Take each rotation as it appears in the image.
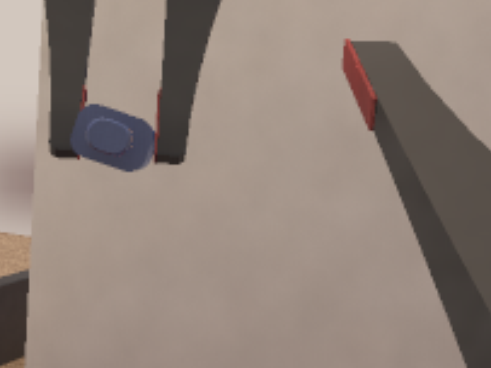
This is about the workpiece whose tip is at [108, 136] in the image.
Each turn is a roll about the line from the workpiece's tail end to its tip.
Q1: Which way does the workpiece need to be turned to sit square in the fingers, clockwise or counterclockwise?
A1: Counterclockwise
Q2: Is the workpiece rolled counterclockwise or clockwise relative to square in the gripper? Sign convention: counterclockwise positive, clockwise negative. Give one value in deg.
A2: -15
